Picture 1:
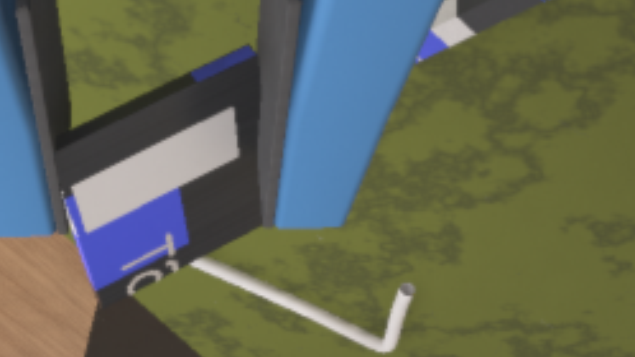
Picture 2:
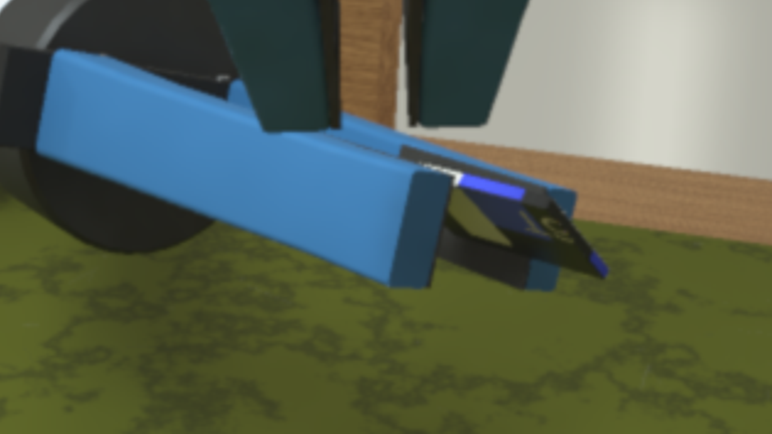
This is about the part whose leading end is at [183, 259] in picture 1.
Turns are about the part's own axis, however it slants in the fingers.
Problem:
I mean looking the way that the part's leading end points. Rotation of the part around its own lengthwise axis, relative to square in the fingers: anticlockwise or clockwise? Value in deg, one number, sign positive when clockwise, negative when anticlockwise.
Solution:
-27
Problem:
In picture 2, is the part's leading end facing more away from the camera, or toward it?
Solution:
Toward
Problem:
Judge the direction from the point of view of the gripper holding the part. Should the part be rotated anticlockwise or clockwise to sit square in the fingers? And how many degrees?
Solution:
Clockwise, 27 degrees
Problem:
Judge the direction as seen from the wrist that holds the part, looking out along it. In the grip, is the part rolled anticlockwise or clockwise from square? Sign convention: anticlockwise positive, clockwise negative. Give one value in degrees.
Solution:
27
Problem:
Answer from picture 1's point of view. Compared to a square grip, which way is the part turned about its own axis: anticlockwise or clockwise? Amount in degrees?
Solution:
Anticlockwise, 27 degrees
